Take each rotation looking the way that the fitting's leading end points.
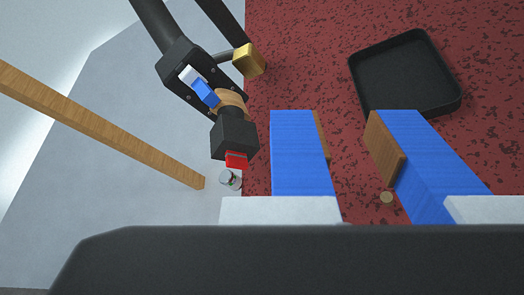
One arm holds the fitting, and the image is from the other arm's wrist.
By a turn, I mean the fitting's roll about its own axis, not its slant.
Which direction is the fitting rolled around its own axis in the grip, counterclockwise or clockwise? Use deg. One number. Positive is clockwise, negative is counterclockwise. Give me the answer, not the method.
26
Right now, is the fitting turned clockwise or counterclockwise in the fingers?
clockwise
